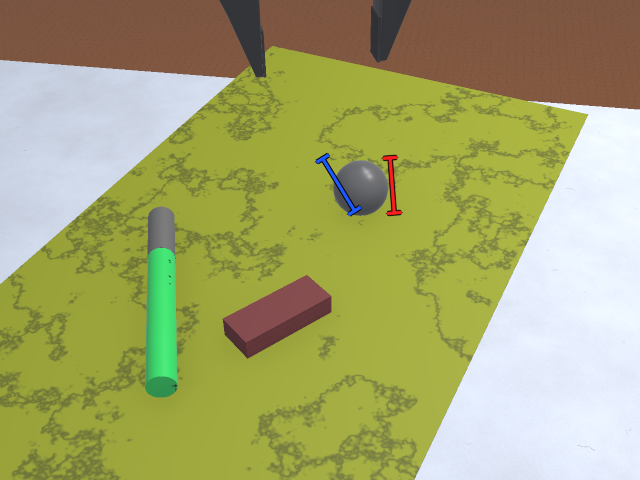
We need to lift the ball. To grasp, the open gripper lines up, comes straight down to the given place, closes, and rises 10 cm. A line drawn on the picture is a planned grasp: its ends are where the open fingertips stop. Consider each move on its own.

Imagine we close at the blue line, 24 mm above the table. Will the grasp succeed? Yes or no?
No

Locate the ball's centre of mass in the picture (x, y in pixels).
(360, 188)

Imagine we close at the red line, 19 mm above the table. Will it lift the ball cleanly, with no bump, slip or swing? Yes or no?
No
